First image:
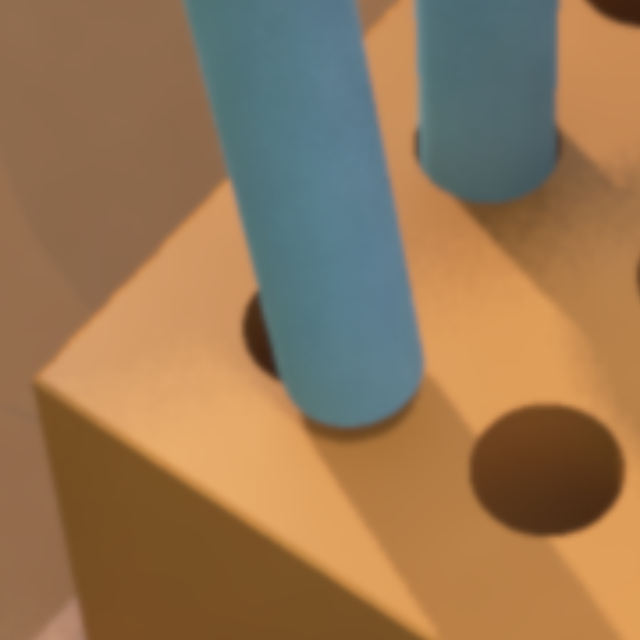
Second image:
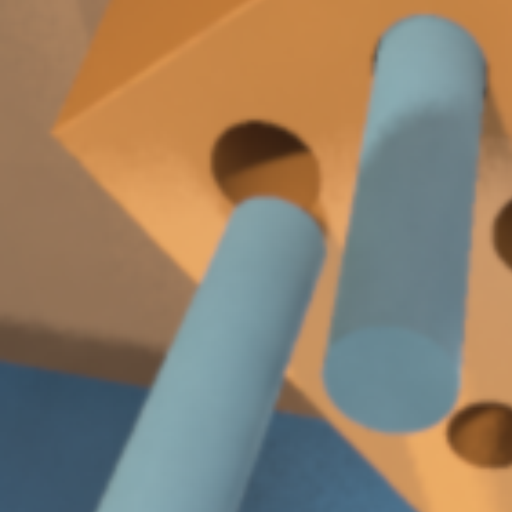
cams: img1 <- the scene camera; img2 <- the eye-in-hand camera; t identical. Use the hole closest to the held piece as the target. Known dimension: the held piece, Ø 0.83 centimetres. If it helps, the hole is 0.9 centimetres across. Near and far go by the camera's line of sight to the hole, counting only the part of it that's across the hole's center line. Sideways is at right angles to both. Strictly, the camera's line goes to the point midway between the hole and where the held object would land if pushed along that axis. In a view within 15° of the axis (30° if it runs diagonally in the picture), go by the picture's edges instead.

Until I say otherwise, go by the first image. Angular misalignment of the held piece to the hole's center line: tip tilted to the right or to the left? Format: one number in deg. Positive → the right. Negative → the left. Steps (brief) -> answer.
Tip at (352,365)
30 mm back along its center line: (279,39)
If it were straight, that would be at (331,37)
The difference has a component of 52.3 px to the left
At about 20.04 px/mm, that's 52.3 / 20.04 = 2.6 mm
Its rear end leans asin(2.6 / 30) = 5° that way, so its tip points to the right
=> +5
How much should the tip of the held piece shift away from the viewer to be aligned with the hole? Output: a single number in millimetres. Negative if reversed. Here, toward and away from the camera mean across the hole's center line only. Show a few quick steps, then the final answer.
The first image: tip at (352,365), hole at (318,325)
The second image: tip at (277,242), hole at (266,172)
Let g be the gap along the axis, d the offset away from the first image's camera, and s the offset to the right in the first image
s ≈ 1.8 mm
In the first image it looks -2.4 mm out along the axis: 0.56 g + 0.83 d - 0.01 s = -2.4
In the second image it looks 5.1 mm out along the axis: 0.55 g - 0.83 d - 0.07 s = 5.1
Solving: g = 2.6 mm, d = -4.6 mm
=> +4.6
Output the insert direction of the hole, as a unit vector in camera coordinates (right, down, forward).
[-0.02, 0.53, 0.85]
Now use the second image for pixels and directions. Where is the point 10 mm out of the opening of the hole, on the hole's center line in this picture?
(248,244)
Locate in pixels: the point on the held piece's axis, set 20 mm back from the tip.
(217,392)
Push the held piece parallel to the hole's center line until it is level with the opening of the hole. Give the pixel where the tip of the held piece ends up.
(281,225)
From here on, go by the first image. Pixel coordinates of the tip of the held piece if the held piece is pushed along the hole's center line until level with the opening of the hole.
(354,389)
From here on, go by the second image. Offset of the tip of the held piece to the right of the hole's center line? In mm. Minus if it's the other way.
+2.1
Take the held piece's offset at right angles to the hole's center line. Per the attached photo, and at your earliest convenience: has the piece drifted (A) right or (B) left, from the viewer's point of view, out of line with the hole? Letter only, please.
A
